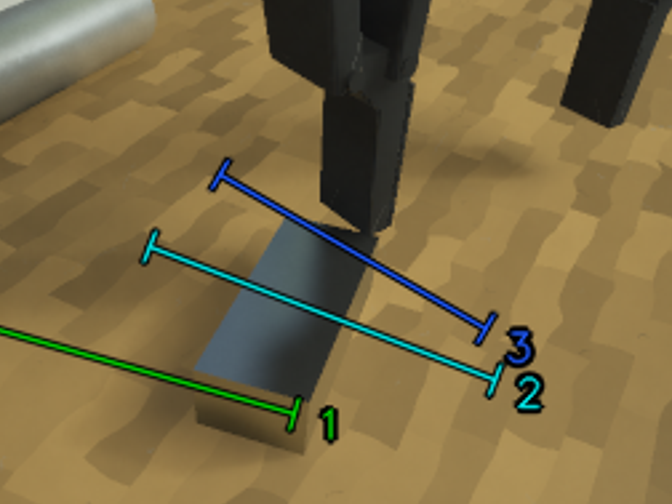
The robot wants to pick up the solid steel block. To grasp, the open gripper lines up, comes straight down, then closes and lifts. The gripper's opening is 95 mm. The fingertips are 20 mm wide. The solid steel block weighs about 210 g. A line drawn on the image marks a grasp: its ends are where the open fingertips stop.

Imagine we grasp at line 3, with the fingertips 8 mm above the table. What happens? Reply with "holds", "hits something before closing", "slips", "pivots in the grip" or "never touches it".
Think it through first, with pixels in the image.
Open fingertips: [220, 174] and [485, 328]
Way in: clear.
The fingers overlap it by 9 mm from their tips.
They meet a corner or a slope.
That's too steep for friction to hold.
Answer: slips
